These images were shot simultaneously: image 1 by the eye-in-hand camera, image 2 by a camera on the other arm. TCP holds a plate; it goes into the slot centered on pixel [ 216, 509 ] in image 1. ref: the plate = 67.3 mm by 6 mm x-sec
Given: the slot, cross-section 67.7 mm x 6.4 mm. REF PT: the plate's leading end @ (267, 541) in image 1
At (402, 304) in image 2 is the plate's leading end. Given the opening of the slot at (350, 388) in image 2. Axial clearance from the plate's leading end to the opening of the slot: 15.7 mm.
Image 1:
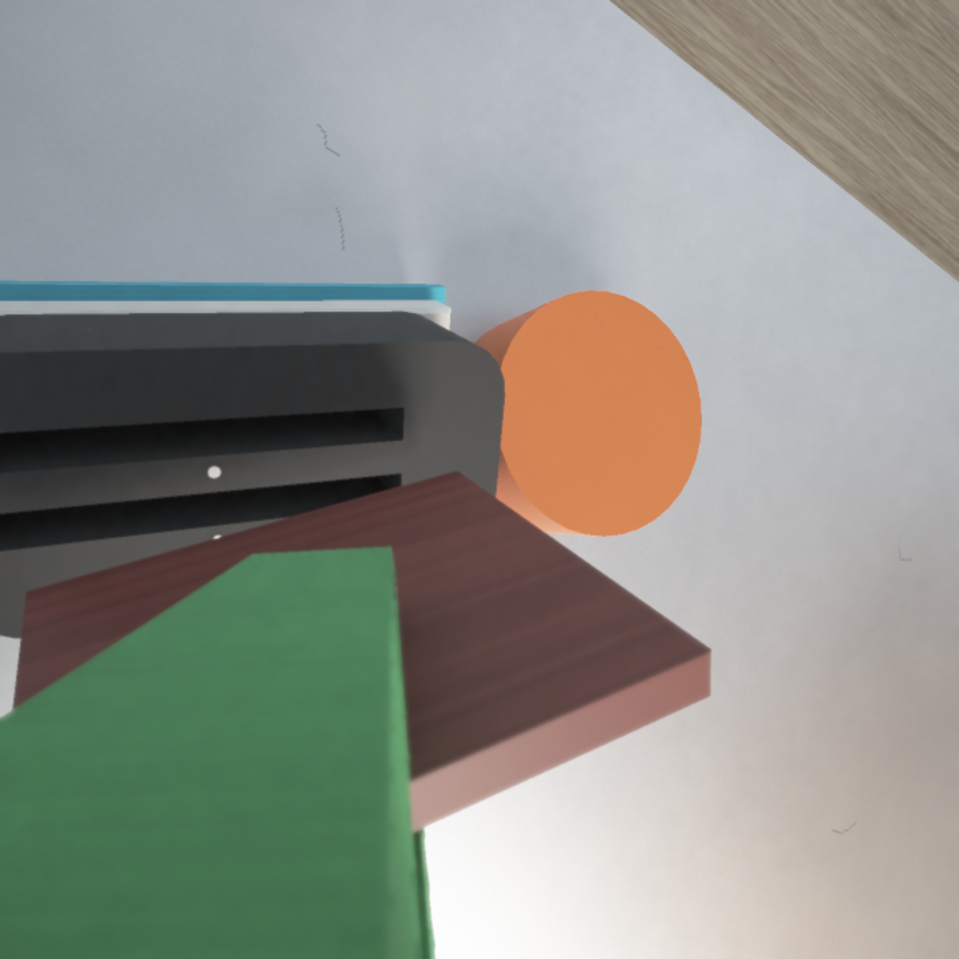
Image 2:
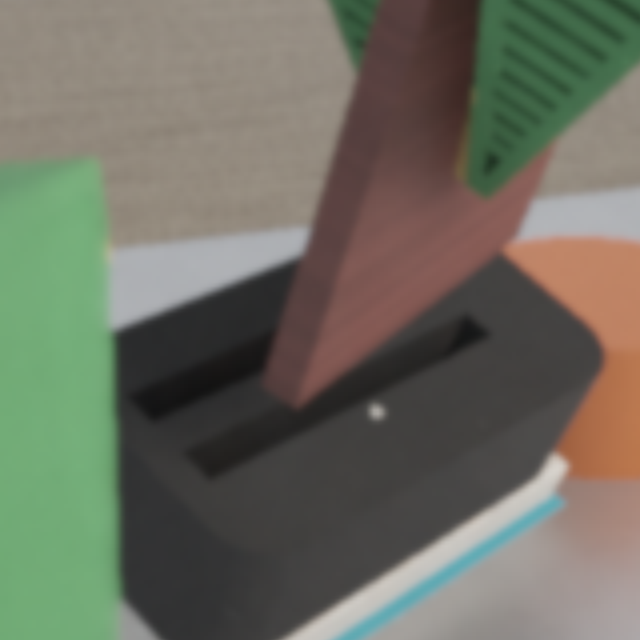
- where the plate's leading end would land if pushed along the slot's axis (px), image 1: (248, 502)
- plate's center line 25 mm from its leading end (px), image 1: (307, 611)
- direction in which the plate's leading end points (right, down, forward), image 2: [-0.25, 0.73, 0.63]

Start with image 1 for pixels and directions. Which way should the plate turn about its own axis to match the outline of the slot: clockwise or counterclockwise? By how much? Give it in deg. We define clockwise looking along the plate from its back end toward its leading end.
10 degrees clockwise
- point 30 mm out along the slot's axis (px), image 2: (412, 247)
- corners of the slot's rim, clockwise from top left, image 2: (181, 452), (466, 312), (492, 335), (209, 481)

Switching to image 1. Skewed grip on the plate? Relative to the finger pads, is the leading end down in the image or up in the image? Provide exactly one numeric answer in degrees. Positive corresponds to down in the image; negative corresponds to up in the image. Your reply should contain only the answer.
5

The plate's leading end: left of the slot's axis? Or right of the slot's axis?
right
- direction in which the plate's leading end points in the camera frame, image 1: [-0.44, -0.30, 0.85]

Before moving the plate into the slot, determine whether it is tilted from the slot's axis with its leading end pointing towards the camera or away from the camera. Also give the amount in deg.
4 degrees away

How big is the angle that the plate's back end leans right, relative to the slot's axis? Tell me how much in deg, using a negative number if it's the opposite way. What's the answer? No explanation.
2

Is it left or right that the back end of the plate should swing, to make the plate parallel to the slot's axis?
left
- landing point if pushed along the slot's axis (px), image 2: (370, 375)
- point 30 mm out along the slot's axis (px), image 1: (248, 594)
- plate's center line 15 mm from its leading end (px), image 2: (430, 227)

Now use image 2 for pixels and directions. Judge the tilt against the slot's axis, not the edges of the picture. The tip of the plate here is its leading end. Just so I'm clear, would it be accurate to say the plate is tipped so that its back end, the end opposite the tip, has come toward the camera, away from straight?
No

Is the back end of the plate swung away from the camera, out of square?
Yes
